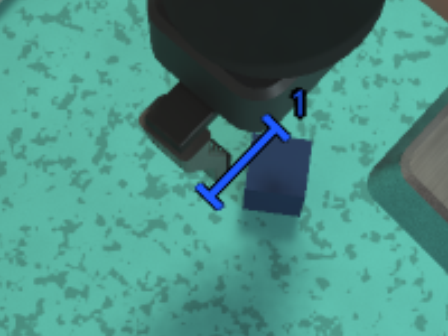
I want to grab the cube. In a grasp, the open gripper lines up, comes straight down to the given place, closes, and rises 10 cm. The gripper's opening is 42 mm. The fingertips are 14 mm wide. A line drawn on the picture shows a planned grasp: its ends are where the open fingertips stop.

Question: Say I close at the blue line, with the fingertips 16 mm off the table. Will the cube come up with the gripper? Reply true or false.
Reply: false
